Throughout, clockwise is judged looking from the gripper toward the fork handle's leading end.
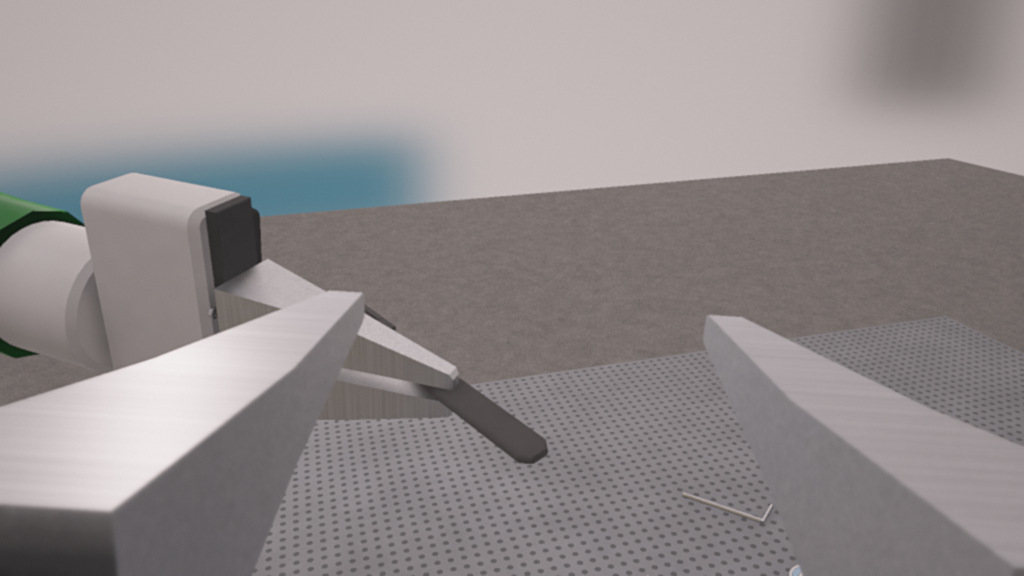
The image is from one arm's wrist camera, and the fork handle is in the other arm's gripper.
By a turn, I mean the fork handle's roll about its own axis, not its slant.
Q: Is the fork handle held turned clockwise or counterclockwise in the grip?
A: clockwise
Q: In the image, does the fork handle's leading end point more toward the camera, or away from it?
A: toward
